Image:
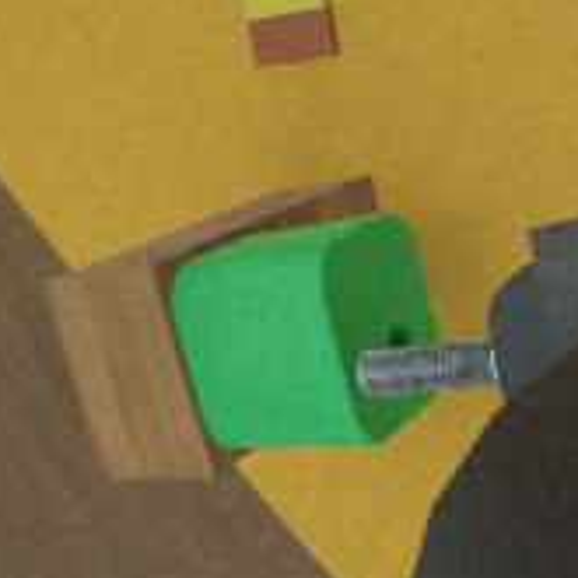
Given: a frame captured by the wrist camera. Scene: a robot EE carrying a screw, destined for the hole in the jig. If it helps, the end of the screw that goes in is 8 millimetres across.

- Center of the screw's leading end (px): (368, 374)
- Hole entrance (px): (400, 347)
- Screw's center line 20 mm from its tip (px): (477, 363)
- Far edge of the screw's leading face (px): (379, 373)
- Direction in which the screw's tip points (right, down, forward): [-0.87, 0.12, 0.47]
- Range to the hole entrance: 19.3 cm
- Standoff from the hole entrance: 2.8 mm
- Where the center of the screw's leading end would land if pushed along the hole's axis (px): (354, 375)
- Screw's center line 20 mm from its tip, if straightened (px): (474, 366)

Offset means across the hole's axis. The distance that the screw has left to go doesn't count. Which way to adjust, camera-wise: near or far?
Far.

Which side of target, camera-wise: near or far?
Near.

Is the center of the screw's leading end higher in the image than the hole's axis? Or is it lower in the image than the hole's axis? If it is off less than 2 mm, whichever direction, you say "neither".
Lower
